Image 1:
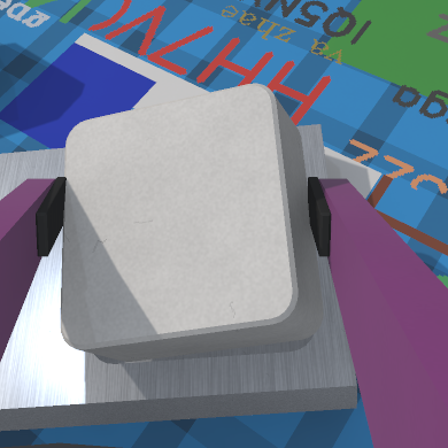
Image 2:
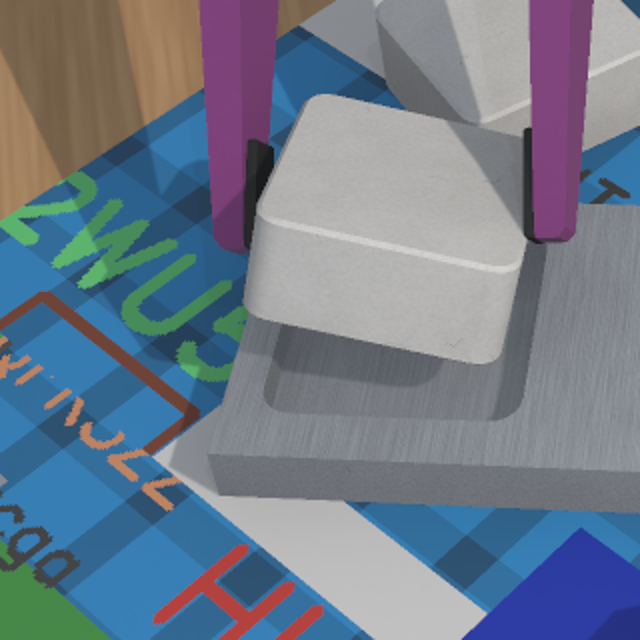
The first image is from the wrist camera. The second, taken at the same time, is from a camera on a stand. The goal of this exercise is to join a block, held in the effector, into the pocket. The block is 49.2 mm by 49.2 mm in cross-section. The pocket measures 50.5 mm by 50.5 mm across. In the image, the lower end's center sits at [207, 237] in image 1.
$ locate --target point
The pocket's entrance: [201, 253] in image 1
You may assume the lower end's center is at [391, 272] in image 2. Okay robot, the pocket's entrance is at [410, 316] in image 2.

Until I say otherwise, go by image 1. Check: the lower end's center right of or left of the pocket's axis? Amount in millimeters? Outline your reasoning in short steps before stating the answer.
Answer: Lower end at [207, 237], pocket at [201, 253]
Gap along the axis ≈ 10.7 mm
Pushed straight in, it lands at [213, 260]
Its miss has a component of 10.0 px right
Scale that way ≈ 4.21 px/mm
Offset = 10.0 / 4.21 = 2.4 mm
Answer: Right, 2.4 mm
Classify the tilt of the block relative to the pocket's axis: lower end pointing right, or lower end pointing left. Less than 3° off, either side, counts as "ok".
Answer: Right
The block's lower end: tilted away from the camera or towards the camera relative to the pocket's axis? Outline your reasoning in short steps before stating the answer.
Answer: Lower end at [207, 237]
20 mm back along its center line: [173, 213]
If it were straight, that would be at [194, 188]
The difference has a component of 15.5 px towards the camera
At about 4.05 px/mm, that's 15.5 / 4.05 = 3.8 mm
Its back end leans asin(3.8 / 20) = 11° that way, so its lower end points away from the camera
Answer: Away
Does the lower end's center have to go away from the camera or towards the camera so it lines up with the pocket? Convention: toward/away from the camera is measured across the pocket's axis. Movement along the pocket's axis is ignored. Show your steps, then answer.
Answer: Image 1: lower end at [207, 237], pocket at [201, 253]
Image 2: lower end at [391, 272], pocket at [410, 316]
Let g be the gap along the axis, d the offset away from image 1's camera, and s the offset to the right in image 1
s ≈ 2.4 mm
In image 1 it looks 3.0 mm out along the axis: 0.5 g + 0.86 d - 0.01 s = 3.0
In image 2 it looks 9.3 mm out along the axis: 0.66 g - 0.75 d + 0.05 s = 9.3
Solving: g = 10.8 mm, d = -2.8 mm
Answer: Away
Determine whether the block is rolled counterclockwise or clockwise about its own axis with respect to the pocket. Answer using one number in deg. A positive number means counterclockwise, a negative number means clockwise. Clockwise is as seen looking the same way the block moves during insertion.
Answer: -1
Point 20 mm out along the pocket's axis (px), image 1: [188, 208]
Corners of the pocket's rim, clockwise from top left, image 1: [106, 174], [297, 157], [318, 349], [87, 366]
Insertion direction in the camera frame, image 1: [0.12, 0.68, 0.72]
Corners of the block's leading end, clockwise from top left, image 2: [298, 184], [523, 234], [493, 369], [241, 315]
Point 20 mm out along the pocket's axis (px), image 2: [398, 249]
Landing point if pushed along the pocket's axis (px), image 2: [397, 308]
